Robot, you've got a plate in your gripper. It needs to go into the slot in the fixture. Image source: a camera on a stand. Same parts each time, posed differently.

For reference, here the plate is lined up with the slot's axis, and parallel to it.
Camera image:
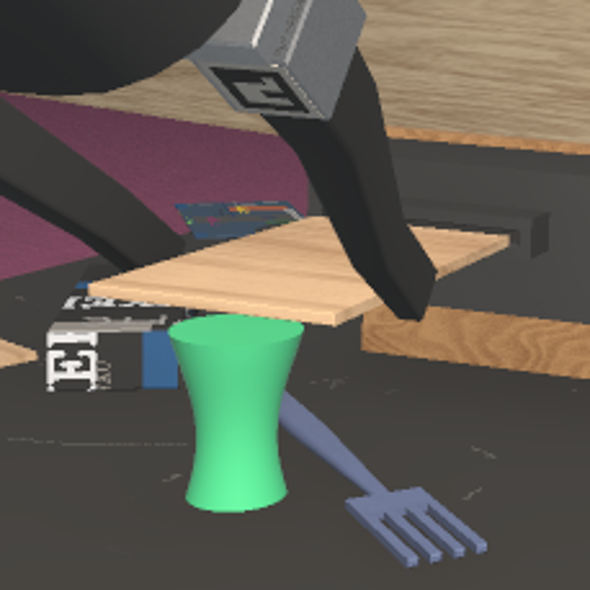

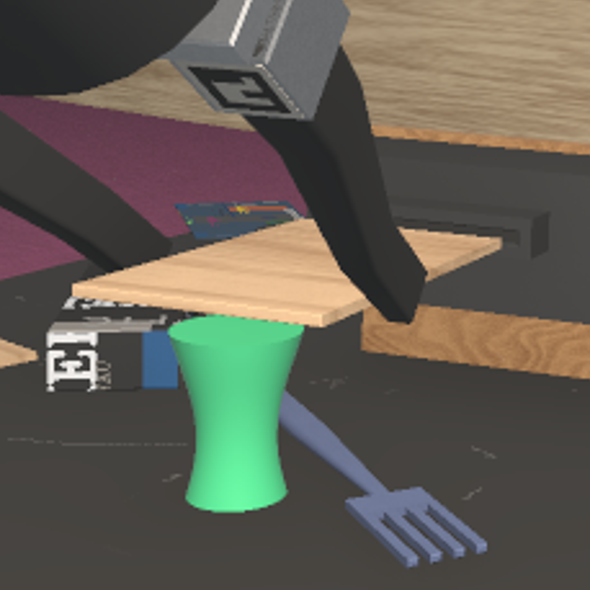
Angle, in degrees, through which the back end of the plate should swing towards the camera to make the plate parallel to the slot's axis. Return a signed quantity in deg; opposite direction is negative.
-0.3
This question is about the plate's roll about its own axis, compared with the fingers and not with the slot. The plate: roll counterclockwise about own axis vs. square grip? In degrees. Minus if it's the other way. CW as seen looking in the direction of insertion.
0.0
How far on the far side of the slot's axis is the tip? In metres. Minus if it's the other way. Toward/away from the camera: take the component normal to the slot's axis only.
0.0000
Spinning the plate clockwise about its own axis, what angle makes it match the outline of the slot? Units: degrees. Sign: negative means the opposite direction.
0.0
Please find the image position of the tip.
(400, 233)
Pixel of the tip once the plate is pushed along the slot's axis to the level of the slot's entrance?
(417, 227)

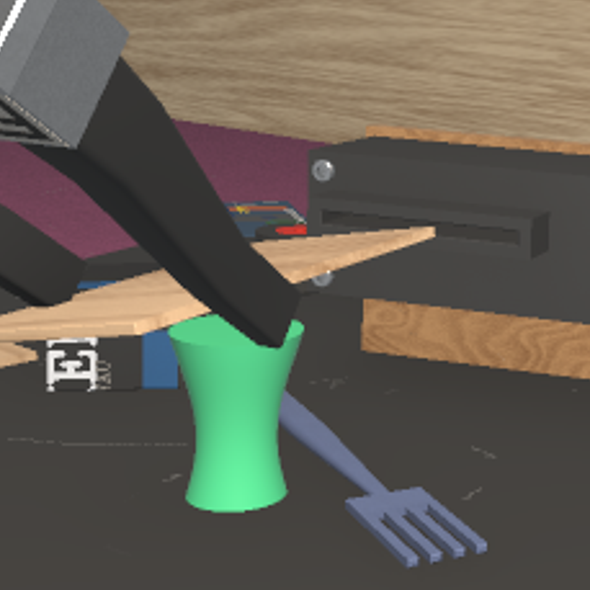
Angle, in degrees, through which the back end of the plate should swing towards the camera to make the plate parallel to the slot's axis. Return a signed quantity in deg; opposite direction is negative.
+11.6
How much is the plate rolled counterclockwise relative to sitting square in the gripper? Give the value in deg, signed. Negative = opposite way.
+12.0
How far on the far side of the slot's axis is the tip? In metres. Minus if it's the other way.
+0.0063
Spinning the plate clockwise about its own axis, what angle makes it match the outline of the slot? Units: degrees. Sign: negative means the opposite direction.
+11.9
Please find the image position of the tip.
(344, 239)
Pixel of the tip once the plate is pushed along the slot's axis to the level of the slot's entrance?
(393, 222)

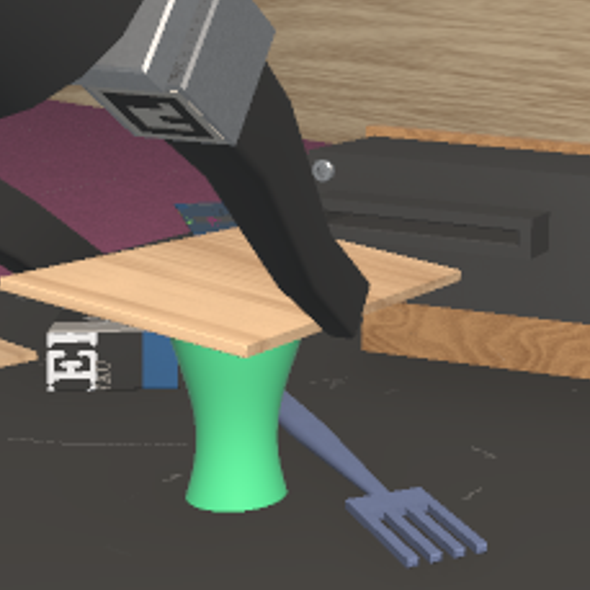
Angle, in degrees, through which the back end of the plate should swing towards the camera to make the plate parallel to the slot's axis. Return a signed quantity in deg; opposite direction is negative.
+0.9
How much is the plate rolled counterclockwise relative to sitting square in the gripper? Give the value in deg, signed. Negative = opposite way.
-7.0
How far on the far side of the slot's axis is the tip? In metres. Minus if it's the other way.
+0.0059
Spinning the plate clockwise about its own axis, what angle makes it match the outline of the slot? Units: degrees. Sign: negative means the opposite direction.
-6.9
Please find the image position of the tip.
(361, 250)
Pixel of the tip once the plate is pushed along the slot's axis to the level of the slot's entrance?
(399, 235)

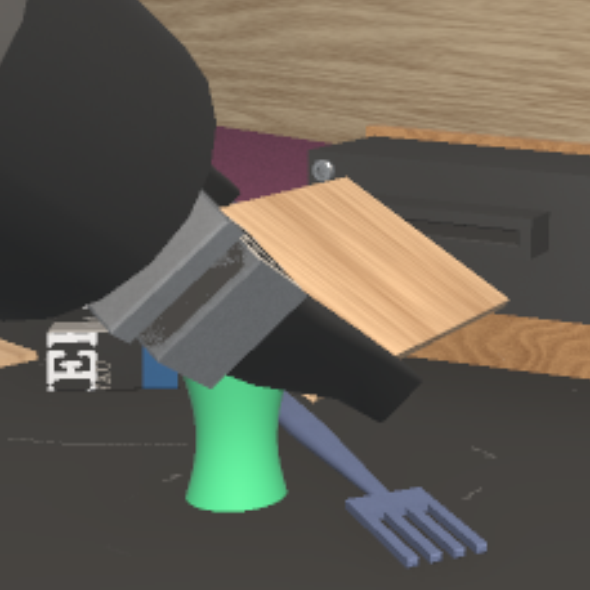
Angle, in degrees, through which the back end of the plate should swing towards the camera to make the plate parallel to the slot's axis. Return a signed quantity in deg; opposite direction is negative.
+2.5
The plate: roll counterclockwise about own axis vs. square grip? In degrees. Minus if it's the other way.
+1.0
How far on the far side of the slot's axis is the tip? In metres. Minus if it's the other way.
-0.0015
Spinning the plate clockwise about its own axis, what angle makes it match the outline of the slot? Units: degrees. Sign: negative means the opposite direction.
-29.8
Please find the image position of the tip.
(425, 241)
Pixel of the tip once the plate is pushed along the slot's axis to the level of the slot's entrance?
(427, 240)

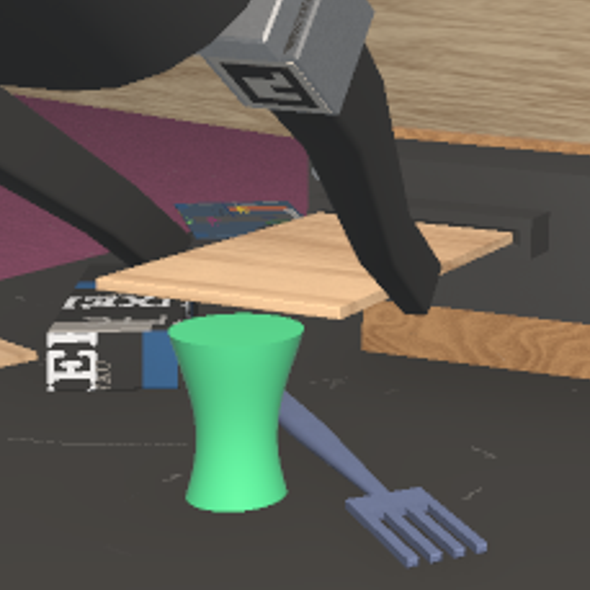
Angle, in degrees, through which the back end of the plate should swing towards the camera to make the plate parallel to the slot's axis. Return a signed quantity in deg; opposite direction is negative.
+0.2
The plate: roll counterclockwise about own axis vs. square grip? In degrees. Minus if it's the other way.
0.0
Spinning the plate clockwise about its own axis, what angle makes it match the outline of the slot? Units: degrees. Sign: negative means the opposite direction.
0.0
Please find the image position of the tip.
(414, 227)
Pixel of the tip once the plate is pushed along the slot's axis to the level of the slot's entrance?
(417, 226)

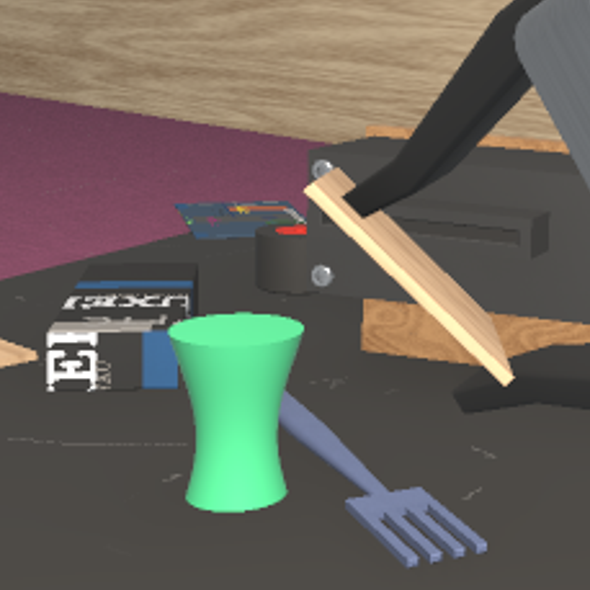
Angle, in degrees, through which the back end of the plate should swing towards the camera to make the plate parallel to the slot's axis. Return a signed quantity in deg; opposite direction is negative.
-25.9
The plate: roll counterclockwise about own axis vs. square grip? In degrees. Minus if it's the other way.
+14.6
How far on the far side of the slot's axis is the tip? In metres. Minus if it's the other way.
-0.0002
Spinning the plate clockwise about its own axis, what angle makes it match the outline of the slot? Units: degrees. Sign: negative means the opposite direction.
-42.6
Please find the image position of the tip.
(411, 246)
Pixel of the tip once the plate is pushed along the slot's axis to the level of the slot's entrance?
(423, 242)

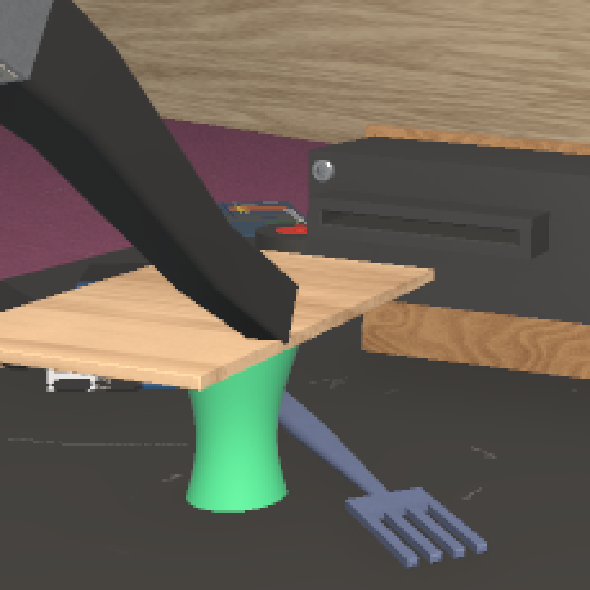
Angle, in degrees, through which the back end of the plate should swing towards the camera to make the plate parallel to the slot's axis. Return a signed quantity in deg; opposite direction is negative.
+0.1
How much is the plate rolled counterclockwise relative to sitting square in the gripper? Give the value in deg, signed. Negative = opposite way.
-11.4
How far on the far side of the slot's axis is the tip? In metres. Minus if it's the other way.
-0.0001
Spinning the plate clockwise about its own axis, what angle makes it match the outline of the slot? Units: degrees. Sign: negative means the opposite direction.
0.0
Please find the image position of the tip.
(323, 262)
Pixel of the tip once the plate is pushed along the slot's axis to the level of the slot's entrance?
(417, 227)
